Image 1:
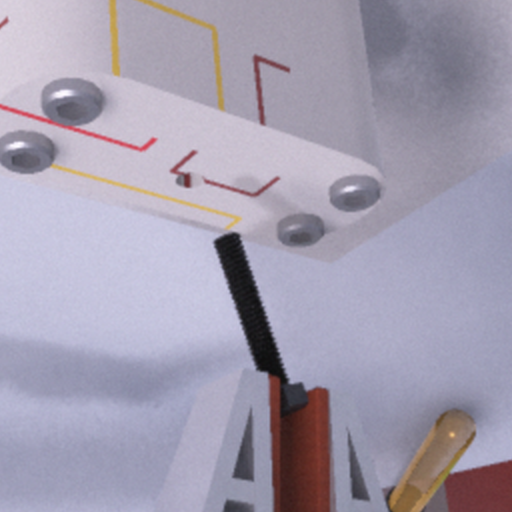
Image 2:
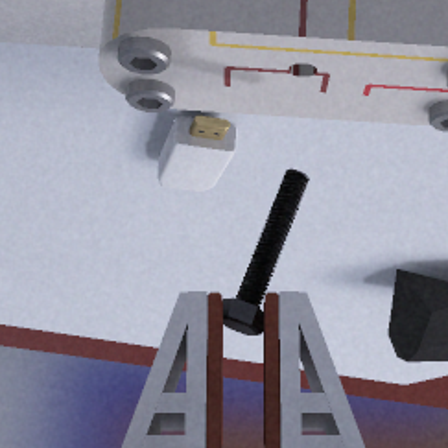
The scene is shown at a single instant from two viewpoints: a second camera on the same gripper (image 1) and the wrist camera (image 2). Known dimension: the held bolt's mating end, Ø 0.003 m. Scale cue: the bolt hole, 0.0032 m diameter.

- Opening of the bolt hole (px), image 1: (190, 180)
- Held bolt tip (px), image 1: (226, 237)
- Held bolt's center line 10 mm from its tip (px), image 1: (257, 329)
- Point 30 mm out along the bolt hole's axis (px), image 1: (210, 442)
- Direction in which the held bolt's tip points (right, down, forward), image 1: [-0.32, -0.94, 0.14]
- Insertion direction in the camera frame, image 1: [-0.09, -0.93, 0.34]
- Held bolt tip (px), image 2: (297, 175)
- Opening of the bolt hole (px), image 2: (302, 70)
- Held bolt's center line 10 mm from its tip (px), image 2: (267, 253)
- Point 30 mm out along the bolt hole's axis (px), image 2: (288, 336)
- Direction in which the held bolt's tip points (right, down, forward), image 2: [0.36, -0.90, 0.25]
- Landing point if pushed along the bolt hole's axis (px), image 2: (302, 94)
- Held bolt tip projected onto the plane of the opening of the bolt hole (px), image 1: (218, 153)
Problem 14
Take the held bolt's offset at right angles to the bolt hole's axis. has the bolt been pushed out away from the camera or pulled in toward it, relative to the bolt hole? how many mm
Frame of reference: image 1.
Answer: pulled in toward the camera, 5.0 mm
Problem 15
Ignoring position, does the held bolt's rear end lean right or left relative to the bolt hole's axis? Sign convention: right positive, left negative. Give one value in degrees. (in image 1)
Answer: 13
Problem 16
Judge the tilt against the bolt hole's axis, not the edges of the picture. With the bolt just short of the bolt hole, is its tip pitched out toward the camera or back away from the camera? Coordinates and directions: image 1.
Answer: Out toward the camera
